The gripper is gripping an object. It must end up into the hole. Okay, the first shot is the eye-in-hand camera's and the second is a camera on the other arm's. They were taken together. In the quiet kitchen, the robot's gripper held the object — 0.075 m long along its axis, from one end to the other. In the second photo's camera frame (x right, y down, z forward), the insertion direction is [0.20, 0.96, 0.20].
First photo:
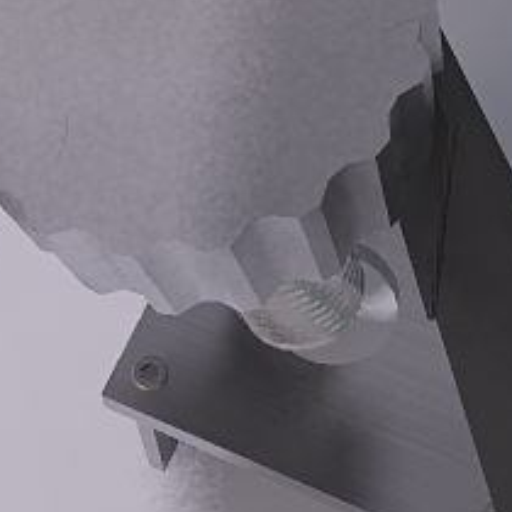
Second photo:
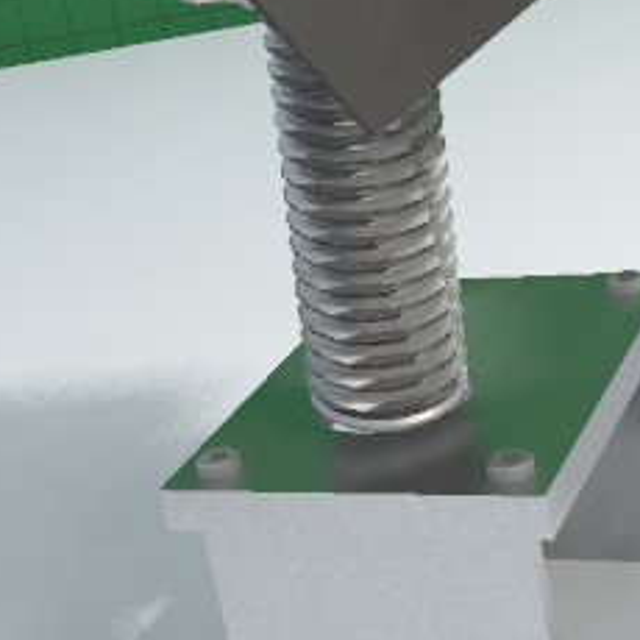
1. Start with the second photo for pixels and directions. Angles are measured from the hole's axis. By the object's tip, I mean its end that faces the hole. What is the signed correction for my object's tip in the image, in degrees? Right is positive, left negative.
5°
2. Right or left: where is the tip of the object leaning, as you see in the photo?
left
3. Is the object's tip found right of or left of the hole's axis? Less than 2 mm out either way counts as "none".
none
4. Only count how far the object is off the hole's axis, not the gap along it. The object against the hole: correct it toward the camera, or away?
away
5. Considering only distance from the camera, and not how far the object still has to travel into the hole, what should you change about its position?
Move it farther from the camera
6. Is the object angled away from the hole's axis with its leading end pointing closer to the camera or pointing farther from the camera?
Farther
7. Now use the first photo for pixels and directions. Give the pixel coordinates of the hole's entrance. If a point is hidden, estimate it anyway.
[331, 298]
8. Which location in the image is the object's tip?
[299, 289]
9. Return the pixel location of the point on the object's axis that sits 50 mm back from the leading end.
[232, 139]
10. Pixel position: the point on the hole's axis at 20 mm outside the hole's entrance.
[336, 236]
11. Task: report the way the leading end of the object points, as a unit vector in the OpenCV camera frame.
[0.23, 0.48, 0.85]
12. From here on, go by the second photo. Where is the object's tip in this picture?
[388, 389]
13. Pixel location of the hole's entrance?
[393, 393]
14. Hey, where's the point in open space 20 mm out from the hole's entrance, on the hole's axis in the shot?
[362, 244]
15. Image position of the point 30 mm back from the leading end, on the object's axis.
[364, 170]
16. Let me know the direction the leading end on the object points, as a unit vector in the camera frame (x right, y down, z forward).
[0.11, 0.92, 0.36]
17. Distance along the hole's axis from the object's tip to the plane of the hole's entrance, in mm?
3 mm
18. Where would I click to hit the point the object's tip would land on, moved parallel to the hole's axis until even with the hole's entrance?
[393, 409]
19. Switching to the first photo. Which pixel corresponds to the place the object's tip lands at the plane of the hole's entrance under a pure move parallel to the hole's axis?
[299, 297]
